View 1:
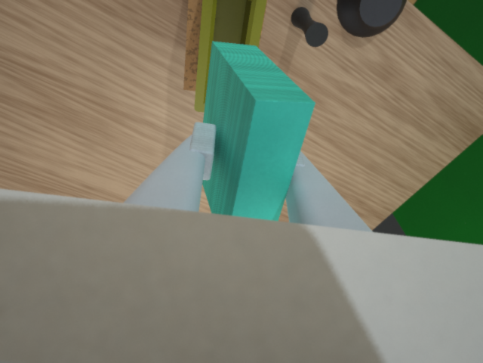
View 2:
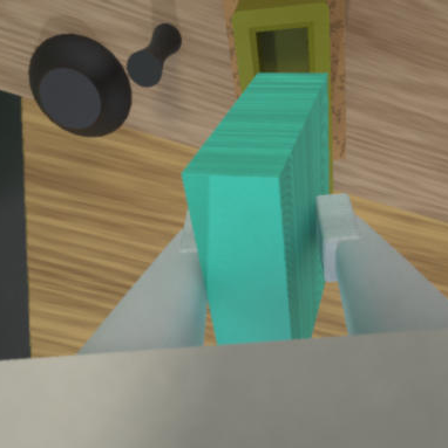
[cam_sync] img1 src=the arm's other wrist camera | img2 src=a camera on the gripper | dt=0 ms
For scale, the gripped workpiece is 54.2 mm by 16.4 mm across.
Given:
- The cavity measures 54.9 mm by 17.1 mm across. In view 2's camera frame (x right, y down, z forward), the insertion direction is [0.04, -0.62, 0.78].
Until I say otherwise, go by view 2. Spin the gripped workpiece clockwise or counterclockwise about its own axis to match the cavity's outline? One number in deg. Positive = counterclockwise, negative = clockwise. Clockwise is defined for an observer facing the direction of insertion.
1
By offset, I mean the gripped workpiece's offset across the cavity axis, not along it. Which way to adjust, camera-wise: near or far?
Far.
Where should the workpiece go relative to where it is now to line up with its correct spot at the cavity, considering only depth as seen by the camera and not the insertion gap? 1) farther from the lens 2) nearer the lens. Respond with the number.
1
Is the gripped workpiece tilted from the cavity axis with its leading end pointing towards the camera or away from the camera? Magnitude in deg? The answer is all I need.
Towards, 2°
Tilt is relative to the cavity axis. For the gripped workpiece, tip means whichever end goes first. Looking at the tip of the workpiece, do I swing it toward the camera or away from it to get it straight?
Away
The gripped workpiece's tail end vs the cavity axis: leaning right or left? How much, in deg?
Left, 12°
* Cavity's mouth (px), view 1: (227, 55)
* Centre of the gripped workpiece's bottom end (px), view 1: (223, 113)
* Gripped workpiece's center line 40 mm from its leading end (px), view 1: (254, 170)
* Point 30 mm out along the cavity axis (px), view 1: (230, 76)
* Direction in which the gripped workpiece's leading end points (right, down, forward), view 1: [-0.28, -0.60, 0.75]
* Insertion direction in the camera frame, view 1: [-0.07, -0.61, 0.79]
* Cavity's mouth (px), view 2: (287, 113)
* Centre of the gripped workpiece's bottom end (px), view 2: (297, 179)
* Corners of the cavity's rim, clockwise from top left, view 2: (255, 33), (307, 28), (315, 181), (271, 184)
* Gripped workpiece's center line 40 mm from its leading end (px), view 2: (259, 273)
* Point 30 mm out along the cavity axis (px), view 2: (286, 148)
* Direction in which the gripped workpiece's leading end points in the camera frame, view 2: [0.24, -0.63, 0.74]
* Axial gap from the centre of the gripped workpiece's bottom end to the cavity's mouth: 59.9 mm
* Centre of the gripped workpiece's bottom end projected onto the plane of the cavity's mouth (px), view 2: (296, 100)
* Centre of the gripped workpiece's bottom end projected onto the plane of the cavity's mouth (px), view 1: (220, 63)
